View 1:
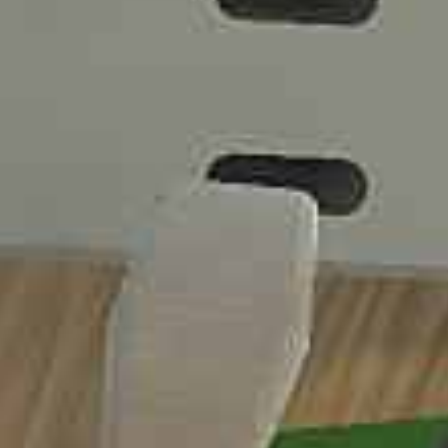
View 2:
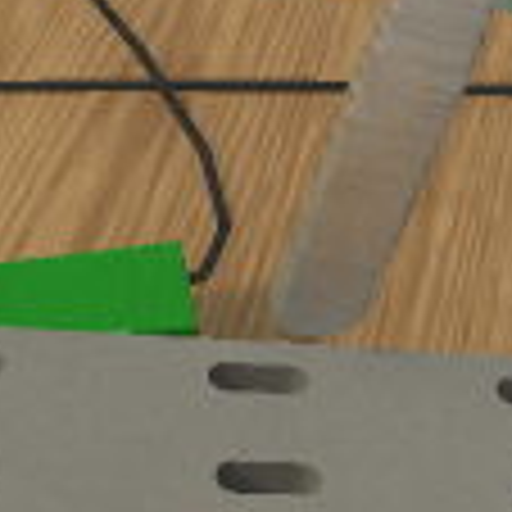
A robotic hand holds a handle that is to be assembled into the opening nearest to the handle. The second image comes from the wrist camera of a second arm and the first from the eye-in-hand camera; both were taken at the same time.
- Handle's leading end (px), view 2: (308, 328)
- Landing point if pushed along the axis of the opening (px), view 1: (232, 183)
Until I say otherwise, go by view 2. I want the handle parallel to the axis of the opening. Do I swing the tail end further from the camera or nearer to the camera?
Nearer
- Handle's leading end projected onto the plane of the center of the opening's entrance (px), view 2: (292, 379)
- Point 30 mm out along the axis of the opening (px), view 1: (319, 230)
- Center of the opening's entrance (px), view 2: (259, 378)
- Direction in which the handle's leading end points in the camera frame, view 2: [-0.28, 0.69, 0.66]
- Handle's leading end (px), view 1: (240, 198)
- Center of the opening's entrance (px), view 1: (286, 184)
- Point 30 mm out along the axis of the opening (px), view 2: (302, 223)
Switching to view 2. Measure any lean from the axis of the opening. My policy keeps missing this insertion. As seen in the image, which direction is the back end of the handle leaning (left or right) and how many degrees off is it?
Right, 4 degrees
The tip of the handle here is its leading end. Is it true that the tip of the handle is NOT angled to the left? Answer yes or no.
no
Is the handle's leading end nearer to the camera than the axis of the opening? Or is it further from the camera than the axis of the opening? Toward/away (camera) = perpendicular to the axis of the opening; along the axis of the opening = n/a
Further
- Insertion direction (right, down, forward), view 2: [-0.19, 0.63, 0.75]
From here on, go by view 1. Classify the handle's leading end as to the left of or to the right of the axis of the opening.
Left
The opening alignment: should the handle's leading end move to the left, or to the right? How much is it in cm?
Right, 0.5 cm
